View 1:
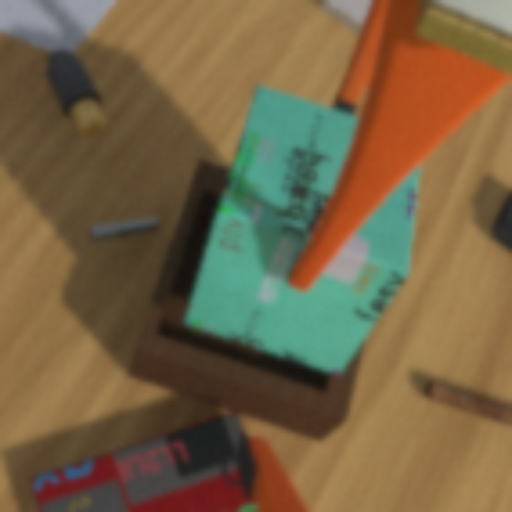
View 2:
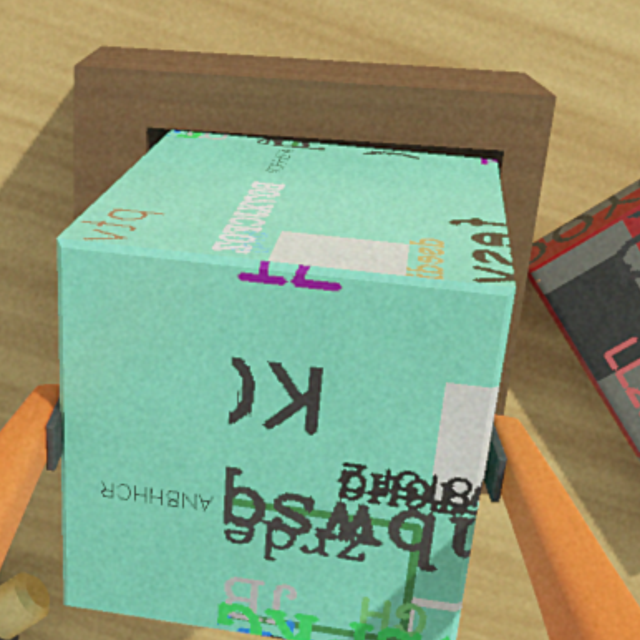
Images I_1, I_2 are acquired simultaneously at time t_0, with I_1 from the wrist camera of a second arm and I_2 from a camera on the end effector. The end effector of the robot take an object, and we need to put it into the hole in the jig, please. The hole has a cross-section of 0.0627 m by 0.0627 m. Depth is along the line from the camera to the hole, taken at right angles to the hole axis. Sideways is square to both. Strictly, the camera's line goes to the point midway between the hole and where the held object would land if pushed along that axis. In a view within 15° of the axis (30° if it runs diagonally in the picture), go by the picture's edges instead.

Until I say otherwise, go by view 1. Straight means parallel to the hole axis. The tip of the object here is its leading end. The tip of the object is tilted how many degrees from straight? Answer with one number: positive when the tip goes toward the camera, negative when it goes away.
+6°

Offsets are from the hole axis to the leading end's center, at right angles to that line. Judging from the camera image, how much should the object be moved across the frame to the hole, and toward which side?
5 mm toward the left

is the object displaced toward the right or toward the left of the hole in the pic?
toward the right

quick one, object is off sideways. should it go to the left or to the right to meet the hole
to the left

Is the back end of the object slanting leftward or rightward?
It slants leftward.

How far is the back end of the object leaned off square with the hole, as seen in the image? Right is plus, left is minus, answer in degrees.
-4°
